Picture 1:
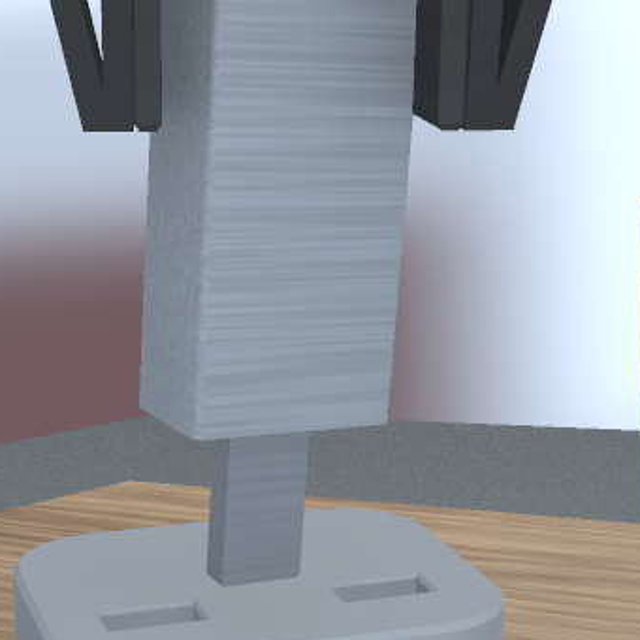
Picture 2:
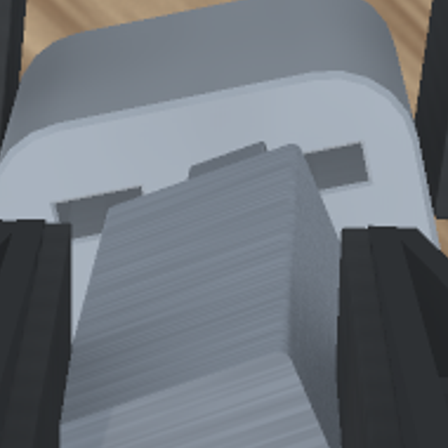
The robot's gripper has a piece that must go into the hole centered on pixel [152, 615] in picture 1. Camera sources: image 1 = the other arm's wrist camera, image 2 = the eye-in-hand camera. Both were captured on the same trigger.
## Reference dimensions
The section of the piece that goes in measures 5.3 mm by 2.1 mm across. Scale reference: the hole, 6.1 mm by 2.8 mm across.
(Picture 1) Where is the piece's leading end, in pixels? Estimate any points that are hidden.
[252, 576]

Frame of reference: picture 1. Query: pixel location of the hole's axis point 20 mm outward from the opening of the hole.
[147, 297]

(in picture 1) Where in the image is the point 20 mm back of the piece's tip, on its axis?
[273, 249]

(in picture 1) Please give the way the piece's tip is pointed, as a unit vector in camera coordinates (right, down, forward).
[-0.06, 0.96, 0.29]

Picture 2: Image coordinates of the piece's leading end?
[232, 166]

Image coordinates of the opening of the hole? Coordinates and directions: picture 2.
[321, 171]

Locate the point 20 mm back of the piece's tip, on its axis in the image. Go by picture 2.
[214, 302]

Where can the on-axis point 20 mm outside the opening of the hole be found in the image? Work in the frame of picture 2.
[337, 300]

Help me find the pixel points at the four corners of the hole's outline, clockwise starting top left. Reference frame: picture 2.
[274, 161], [361, 144], [369, 182], [282, 199]

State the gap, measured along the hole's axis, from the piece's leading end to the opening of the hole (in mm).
3.0

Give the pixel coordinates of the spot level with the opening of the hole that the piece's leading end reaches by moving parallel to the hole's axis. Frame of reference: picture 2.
[232, 149]

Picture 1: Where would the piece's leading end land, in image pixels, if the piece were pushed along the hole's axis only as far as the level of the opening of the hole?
[252, 621]

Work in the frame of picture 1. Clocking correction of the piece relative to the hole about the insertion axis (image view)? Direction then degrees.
CW 10 deg

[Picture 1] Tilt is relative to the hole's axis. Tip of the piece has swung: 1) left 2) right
1

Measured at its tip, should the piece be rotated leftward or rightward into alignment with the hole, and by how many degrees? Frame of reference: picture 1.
Rightward, 3°

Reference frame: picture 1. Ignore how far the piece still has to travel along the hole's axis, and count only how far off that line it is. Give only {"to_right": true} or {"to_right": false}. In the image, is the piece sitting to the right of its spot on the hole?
{"to_right": true}

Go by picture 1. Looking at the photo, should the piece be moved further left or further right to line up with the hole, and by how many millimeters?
Further left, 6.2 mm

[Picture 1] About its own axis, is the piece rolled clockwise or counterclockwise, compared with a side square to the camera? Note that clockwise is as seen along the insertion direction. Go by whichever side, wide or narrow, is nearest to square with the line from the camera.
Counterclockwise

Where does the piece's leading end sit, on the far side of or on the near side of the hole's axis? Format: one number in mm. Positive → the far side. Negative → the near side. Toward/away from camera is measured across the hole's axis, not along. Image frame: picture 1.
-1.2

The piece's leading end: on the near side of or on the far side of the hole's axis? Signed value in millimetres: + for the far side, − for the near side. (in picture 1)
-1.2

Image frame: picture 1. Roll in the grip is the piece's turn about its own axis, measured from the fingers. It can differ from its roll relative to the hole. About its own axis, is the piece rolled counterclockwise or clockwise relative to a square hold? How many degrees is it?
23° counterclockwise

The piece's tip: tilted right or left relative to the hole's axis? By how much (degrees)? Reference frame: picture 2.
3° right
